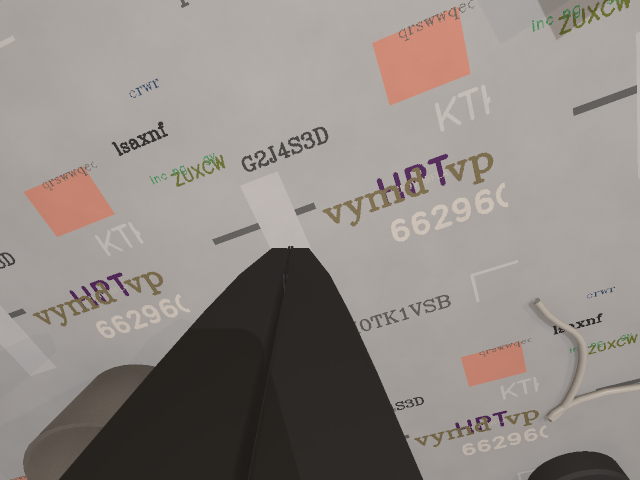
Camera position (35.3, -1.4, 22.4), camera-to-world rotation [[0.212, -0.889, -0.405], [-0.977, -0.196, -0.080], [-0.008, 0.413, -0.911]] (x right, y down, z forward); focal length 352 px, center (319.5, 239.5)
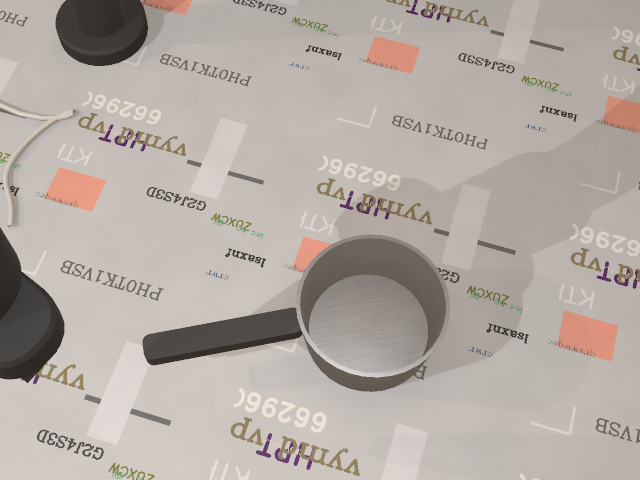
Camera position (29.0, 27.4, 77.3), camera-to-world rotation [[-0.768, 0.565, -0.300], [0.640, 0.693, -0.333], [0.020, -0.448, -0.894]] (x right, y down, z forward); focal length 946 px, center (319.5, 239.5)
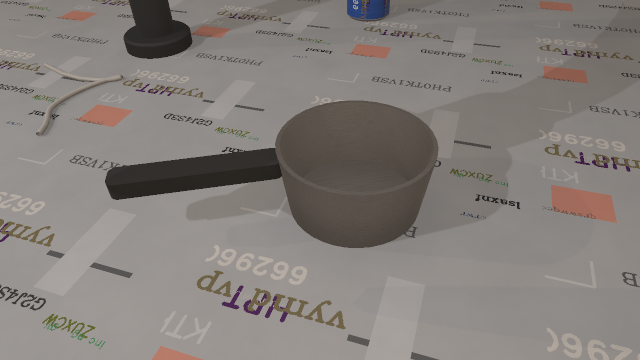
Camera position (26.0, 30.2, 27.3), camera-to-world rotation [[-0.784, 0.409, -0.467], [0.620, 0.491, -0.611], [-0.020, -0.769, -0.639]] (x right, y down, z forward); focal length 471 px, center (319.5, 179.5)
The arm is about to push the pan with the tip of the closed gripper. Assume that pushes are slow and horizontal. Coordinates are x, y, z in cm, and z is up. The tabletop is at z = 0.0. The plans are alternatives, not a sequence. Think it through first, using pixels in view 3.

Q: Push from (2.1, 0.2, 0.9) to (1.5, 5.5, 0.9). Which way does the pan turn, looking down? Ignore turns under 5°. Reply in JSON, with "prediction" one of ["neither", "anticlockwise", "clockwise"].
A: Center of mass: (344, 179)
Path: (326, 137) to (366, 159)
Looking along the push, its line passes 4.8 cm left of the center of mass.
Pushing on the left turns it clockwise.
Answer: {"prediction": "clockwise"}

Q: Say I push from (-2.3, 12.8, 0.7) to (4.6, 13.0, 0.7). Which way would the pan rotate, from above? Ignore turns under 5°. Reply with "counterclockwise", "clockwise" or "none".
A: Center of mass: (344, 179)
Path: (456, 183) to (403, 221)
Looking along the push, its line passes 5.4 cm left of the center of mass.
Pushing on the left turns it clockwise.
Answer: clockwise
